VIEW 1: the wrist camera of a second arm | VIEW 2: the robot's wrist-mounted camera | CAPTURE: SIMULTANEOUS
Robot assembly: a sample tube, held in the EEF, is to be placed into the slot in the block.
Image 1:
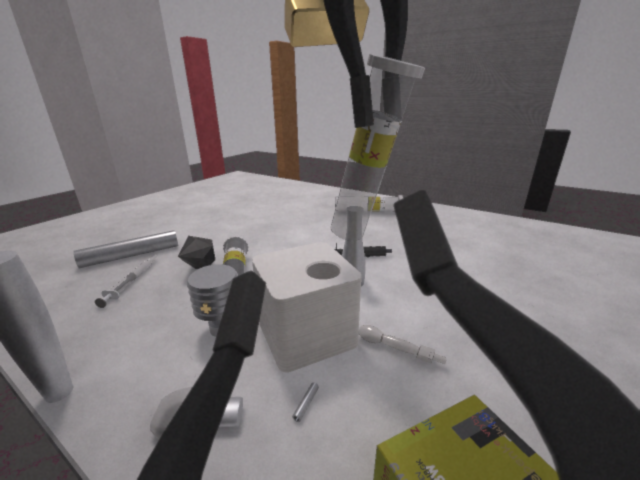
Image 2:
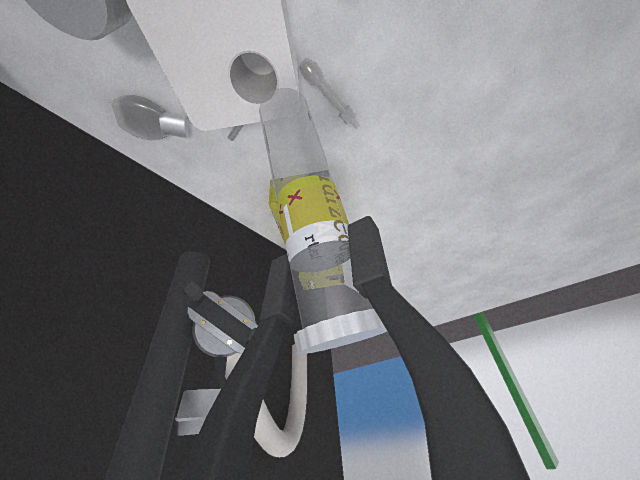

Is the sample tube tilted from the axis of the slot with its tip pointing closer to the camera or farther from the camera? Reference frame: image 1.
farther
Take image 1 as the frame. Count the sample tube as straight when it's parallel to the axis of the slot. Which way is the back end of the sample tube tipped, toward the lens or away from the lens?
Toward the lens
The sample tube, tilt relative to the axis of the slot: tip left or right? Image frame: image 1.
left
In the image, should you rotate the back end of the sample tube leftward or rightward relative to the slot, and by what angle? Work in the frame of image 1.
Leftward, 13°
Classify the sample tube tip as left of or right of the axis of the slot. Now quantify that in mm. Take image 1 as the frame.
18.1 mm right
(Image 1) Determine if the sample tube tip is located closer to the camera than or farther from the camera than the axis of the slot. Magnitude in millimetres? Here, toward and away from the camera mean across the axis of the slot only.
2.3 mm farther
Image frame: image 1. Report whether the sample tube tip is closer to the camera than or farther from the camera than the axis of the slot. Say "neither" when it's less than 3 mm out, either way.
neither
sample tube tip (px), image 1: [346, 231]
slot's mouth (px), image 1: [323, 269]
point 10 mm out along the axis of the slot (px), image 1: [323, 258]
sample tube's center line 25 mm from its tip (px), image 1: [355, 203]
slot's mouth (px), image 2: [253, 80]
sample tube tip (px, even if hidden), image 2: [283, 111]
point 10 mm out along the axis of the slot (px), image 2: [252, 87]
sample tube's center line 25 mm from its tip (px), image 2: [292, 143]
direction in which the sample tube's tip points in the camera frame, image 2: [-0.24, -0.86, 0.45]
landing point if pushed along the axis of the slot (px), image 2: [284, 87]
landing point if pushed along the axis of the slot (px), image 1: [345, 268]
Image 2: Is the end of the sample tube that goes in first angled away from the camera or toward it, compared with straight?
toward
